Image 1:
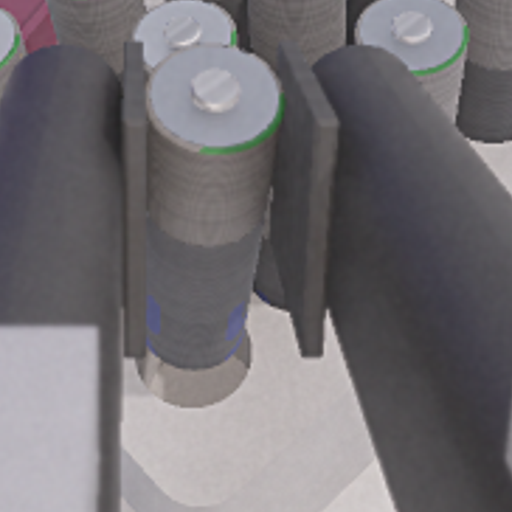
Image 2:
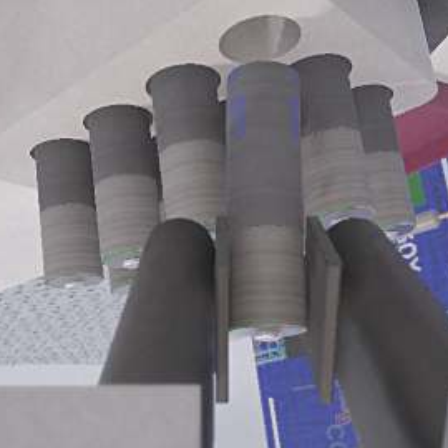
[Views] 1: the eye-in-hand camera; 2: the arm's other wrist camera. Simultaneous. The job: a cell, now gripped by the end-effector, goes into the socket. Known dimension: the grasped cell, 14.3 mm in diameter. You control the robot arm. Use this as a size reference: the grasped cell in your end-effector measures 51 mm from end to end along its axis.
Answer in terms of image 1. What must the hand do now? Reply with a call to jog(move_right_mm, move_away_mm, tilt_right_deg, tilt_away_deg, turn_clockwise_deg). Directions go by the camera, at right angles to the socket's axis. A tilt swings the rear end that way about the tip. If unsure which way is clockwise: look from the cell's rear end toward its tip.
jog(-0.7, -0.4, -8, 1, 0)
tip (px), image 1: [192, 323]
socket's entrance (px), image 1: [193, 352]
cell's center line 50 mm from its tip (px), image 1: [214, 94]
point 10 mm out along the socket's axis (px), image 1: [186, 320]
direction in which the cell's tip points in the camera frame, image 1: [0.00, 0.60, 0.80]
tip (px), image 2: [262, 78]
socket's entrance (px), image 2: [259, 40]
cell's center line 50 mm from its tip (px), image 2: [267, 332]
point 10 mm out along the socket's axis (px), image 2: [267, 85]
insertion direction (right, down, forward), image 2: [-0.13, -0.96, 0.24]
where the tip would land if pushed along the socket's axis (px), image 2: [256, 42]
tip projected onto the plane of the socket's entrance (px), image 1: [197, 348]

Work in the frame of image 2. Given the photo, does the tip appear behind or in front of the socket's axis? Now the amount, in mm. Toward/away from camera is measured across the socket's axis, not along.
behind, 0.4 mm
